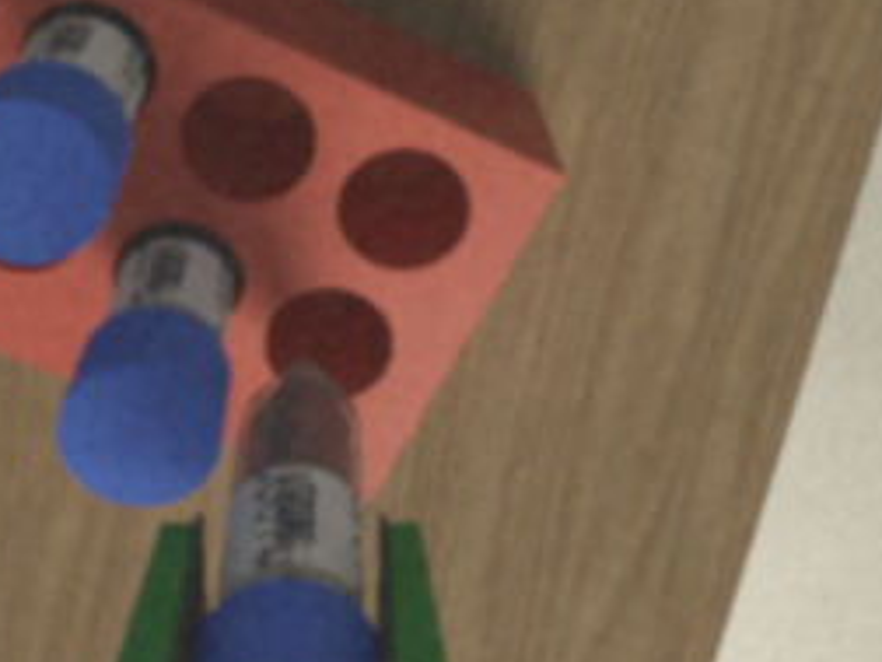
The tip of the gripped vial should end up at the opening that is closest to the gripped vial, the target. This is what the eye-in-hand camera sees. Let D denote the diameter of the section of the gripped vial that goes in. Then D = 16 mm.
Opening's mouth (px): (328, 345)
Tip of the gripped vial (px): (303, 371)
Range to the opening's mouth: 20.1 cm
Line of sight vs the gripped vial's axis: 32°
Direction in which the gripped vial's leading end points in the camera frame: [0.00, -0.33, 0.94]
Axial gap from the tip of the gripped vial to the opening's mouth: 3.7 mm
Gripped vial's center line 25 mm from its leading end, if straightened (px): (297, 478)
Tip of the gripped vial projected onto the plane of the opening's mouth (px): (304, 357)
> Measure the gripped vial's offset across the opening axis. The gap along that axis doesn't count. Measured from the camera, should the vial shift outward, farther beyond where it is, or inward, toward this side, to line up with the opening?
Inward
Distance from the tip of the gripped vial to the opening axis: 4.0 mm
